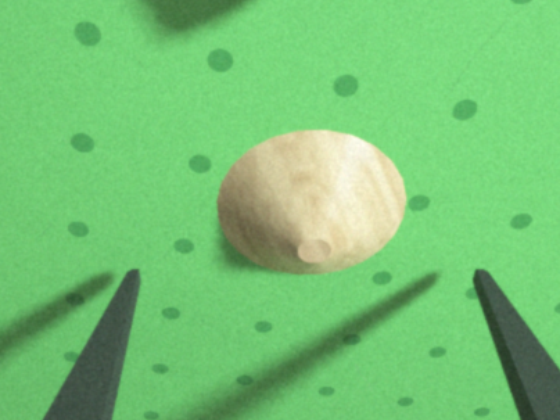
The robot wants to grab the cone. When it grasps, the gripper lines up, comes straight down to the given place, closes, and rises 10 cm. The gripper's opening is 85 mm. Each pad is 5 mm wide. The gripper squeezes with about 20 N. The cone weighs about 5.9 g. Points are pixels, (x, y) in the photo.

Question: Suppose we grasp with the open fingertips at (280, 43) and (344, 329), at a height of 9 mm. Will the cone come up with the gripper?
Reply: No
